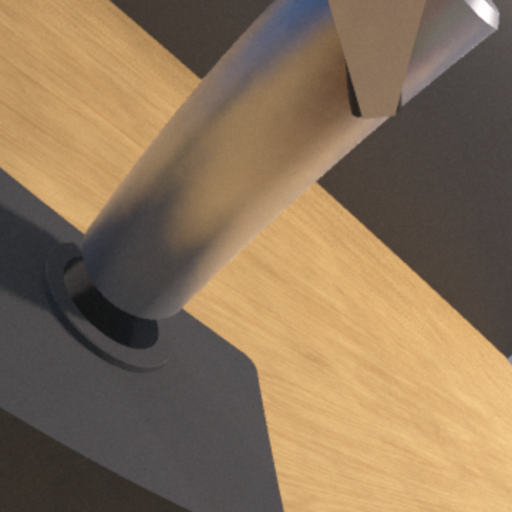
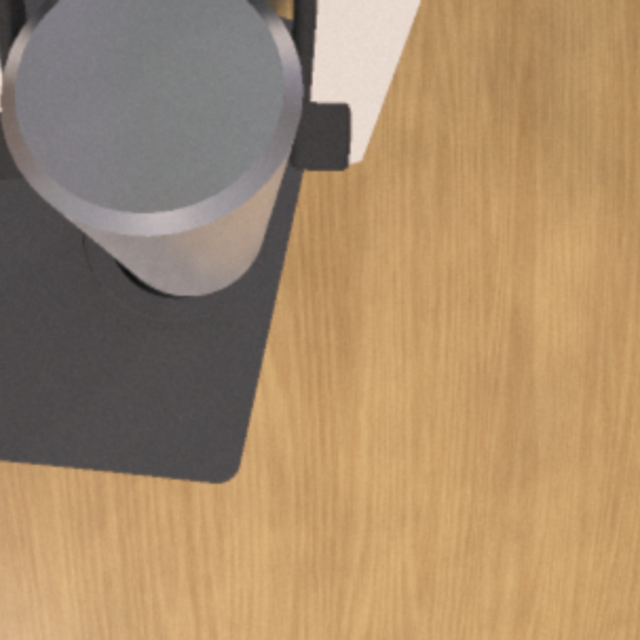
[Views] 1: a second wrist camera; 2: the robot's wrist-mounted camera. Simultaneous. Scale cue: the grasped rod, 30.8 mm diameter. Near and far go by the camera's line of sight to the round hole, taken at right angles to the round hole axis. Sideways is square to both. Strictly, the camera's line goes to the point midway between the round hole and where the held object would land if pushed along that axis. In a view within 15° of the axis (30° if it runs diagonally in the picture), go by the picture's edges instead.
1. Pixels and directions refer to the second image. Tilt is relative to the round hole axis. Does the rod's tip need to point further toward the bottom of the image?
No

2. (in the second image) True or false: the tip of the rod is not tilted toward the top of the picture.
True

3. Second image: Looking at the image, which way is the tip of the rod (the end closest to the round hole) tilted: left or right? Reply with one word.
right

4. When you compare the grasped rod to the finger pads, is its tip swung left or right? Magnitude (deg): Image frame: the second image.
0°

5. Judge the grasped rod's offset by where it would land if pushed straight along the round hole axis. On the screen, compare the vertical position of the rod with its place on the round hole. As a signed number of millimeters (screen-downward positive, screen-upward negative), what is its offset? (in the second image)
-1.7 mm

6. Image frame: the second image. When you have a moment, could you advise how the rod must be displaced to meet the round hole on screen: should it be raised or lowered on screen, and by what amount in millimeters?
Lowered, 1.7 mm
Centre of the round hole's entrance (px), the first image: (112, 301)
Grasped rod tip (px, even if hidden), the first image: (134, 268)
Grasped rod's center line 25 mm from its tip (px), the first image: (188, 206)
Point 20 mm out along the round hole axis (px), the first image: (161, 247)
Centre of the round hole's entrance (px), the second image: (178, 229)
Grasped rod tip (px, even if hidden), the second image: (189, 223)
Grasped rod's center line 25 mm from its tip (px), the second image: (184, 204)
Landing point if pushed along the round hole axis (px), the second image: (176, 222)
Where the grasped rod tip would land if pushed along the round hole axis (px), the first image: (107, 299)
